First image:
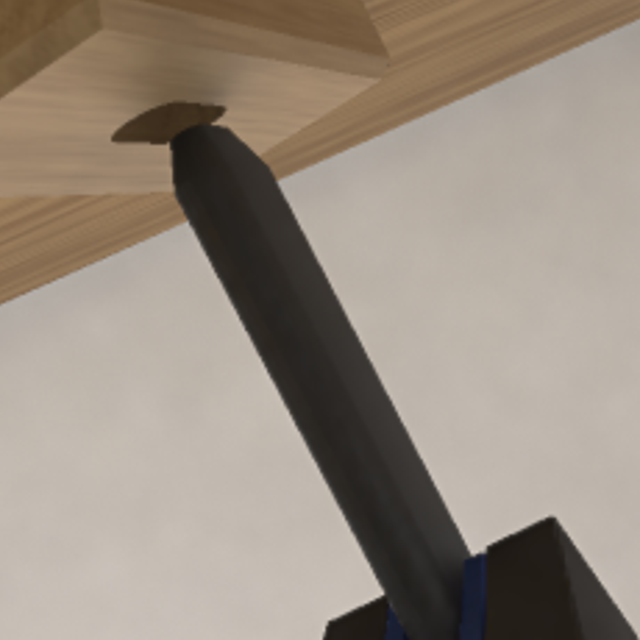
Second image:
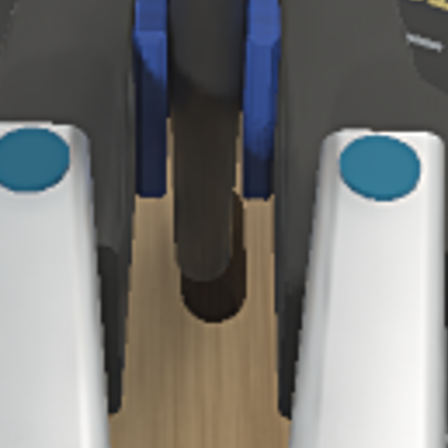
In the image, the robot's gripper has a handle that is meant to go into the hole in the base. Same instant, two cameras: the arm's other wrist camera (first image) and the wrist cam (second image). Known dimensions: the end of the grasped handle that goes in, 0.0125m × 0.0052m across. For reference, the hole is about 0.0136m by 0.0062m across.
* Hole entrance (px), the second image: [213, 251]
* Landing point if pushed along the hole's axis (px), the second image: [203, 231]
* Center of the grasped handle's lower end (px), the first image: [199, 134]
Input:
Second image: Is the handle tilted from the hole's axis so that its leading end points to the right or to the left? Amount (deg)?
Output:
0°
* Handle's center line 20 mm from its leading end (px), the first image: [316, 358]
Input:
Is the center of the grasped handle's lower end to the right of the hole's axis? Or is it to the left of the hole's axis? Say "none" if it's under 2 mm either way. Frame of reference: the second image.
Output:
none
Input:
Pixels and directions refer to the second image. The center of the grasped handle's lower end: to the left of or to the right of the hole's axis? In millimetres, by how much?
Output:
1.0 mm left
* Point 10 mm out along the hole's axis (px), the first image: [230, 238]
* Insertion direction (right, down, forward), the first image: [-0.46, -0.89, -0.07]
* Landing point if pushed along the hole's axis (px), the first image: [190, 118]
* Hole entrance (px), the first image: [170, 123]
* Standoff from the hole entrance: 1.4 mm
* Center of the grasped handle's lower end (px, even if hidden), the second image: [203, 227]
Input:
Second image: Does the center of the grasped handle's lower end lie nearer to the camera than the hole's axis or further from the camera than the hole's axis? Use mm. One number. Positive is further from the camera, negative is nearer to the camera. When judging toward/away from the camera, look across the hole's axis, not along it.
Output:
1.8
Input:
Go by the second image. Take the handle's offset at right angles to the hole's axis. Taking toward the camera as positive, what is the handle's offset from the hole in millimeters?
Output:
-1.8 mm
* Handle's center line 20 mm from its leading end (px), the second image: [204, 157]
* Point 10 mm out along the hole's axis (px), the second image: [214, 219]
